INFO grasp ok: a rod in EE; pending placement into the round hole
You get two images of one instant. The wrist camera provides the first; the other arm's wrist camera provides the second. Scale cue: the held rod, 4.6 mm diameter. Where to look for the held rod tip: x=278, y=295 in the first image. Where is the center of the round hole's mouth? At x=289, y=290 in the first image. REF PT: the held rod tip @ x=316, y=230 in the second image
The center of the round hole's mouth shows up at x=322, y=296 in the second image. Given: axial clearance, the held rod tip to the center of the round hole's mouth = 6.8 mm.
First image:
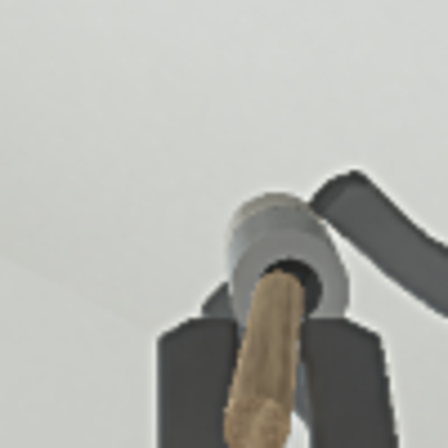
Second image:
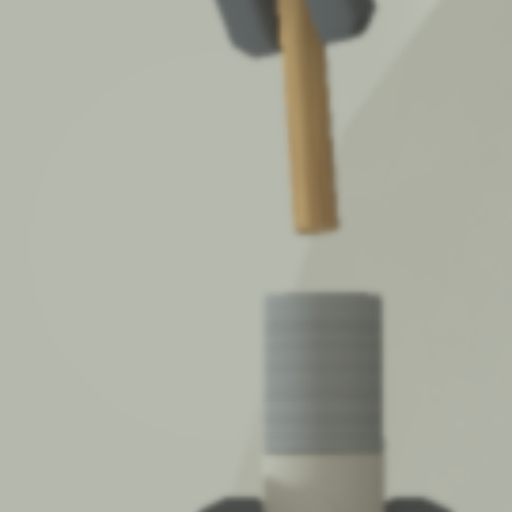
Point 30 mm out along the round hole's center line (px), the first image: x=311, y=365
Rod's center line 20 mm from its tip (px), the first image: x=270, y=343
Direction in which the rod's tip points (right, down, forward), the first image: [0.13, -0.06, 0.99]
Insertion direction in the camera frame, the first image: [0.04, -0.07, 1.00]
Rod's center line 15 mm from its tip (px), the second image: x=306, y=87
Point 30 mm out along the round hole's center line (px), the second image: x=319, y=1
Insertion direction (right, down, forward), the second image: [0.00, 0.99, -0.11]
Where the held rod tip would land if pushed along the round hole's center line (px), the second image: x=317, y=297
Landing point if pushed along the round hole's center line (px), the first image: x=274, y=281

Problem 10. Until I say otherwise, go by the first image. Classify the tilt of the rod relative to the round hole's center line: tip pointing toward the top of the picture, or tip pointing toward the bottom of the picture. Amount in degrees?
0°

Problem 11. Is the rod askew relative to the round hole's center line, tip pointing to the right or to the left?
Right

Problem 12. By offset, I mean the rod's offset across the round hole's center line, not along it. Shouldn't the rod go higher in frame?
No
